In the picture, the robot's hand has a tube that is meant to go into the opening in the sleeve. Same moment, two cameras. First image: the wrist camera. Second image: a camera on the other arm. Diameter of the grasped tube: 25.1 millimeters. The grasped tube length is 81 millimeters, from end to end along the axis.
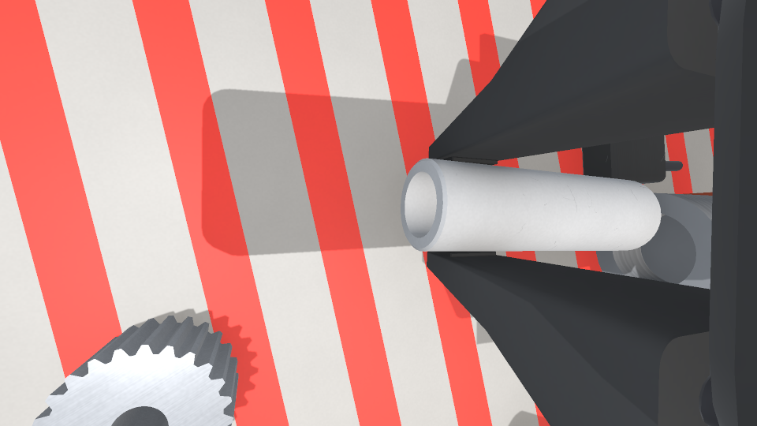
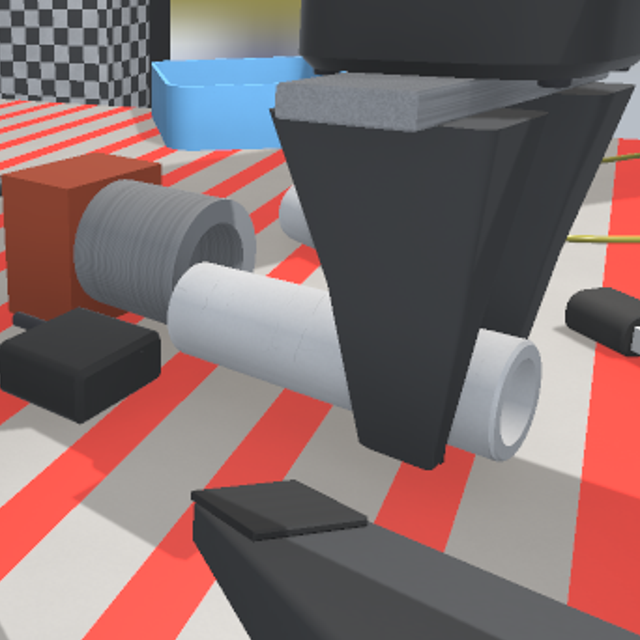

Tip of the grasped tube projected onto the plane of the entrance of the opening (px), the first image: (626, 215)
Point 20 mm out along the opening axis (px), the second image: (279, 284)
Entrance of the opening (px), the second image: (216, 267)
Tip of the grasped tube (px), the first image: (620, 215)
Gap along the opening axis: 2.8 mm
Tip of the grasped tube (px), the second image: (198, 308)
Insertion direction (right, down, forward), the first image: [0.94, 0.01, 0.33]
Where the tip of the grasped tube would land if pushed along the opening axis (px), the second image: (189, 305)
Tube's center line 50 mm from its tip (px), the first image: (509, 209)
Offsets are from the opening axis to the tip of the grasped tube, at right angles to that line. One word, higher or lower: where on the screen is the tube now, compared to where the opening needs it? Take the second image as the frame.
lower
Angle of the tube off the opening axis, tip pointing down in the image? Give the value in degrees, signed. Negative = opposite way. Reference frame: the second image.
1
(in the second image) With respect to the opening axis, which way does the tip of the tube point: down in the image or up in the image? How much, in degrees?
Down, 1°
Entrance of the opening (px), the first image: (649, 250)
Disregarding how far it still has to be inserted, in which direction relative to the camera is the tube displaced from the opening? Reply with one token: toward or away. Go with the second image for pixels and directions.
toward
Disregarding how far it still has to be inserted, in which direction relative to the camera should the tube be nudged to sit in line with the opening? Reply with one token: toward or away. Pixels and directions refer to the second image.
away
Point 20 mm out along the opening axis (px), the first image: (607, 251)
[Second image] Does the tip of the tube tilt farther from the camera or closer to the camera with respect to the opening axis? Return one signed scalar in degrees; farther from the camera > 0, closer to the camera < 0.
2
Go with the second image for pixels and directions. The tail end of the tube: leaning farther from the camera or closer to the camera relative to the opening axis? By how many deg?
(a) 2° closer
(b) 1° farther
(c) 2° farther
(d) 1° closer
a
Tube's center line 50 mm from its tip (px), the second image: (373, 359)
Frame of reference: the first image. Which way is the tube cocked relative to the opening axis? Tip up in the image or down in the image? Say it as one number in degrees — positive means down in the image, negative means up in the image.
1
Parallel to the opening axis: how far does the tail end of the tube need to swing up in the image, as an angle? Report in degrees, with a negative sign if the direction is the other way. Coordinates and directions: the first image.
-1
